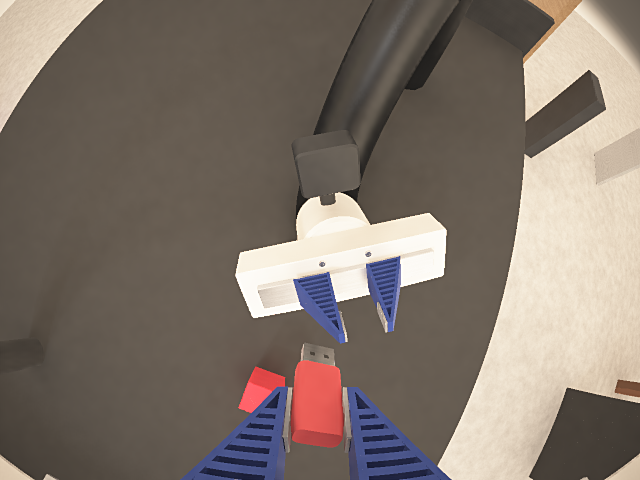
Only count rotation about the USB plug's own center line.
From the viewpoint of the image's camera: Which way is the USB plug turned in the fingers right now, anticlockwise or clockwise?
Clockwise
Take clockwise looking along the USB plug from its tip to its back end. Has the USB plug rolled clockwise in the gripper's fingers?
No
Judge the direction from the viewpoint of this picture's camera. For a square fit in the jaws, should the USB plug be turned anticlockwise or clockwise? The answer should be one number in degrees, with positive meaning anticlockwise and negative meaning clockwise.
16.2
